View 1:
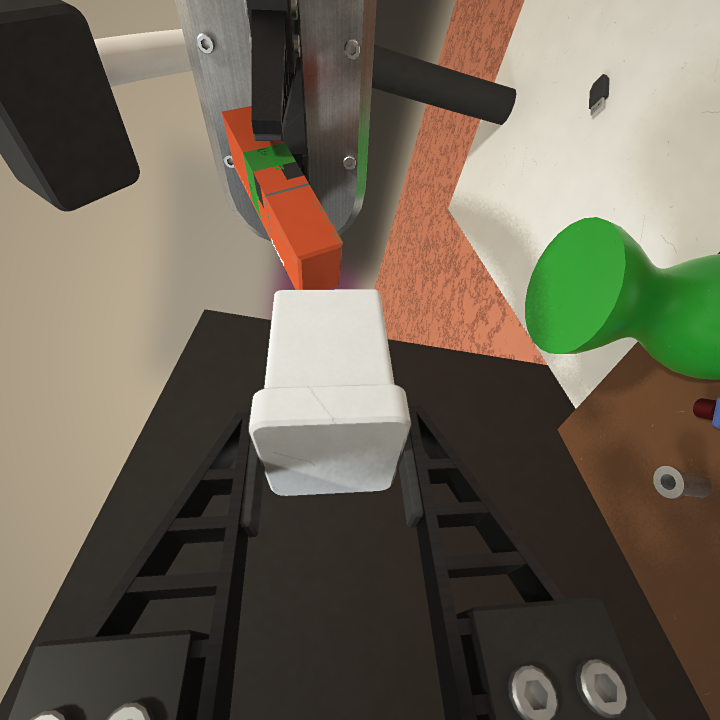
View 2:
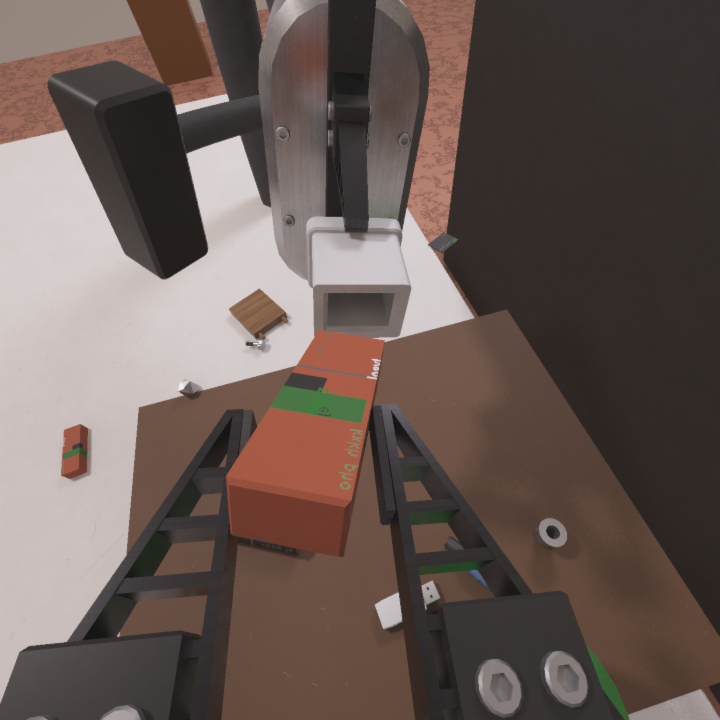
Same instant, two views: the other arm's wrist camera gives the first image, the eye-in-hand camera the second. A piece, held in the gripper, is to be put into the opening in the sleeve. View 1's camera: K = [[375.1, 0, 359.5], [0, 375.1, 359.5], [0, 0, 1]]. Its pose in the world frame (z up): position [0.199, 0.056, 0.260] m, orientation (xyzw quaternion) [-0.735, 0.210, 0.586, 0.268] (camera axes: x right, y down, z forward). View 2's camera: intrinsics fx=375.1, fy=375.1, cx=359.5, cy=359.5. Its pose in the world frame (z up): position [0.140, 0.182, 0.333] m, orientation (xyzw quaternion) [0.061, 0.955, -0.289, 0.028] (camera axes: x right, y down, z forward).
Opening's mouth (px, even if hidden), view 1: (329, 335)
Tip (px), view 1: (321, 274)
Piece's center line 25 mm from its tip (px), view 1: (281, 199)
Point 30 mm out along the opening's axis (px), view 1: (327, 253)
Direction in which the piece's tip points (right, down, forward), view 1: [0.44, 0.84, -0.32]
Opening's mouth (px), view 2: (360, 313)
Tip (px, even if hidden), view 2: (350, 353)
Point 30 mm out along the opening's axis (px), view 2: (372, 405)
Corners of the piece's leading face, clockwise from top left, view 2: (322, 331), (382, 341), (377, 375), (319, 365)
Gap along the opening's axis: 16 mm
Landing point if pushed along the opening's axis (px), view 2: (345, 309)
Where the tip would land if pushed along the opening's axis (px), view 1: (321, 322)
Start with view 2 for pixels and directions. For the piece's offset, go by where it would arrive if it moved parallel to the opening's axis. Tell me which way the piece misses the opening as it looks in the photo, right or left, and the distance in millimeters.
Left, 4 millimeters
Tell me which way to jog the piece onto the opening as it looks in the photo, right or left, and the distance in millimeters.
Right, 4 millimeters
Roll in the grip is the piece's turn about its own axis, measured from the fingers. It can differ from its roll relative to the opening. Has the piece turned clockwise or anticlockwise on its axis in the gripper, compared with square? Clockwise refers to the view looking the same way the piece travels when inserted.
Clockwise
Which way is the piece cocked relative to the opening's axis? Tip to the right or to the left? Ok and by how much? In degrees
Right, 11 degrees
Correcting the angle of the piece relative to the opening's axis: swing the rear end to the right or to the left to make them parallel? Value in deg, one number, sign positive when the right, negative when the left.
11
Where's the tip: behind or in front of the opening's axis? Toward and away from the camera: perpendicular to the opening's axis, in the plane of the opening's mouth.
In front
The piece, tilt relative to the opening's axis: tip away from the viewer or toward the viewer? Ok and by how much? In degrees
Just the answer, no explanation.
Away, 26 degrees
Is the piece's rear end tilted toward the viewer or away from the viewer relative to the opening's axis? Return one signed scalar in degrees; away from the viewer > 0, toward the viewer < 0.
-26
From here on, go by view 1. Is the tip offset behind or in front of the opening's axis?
In front
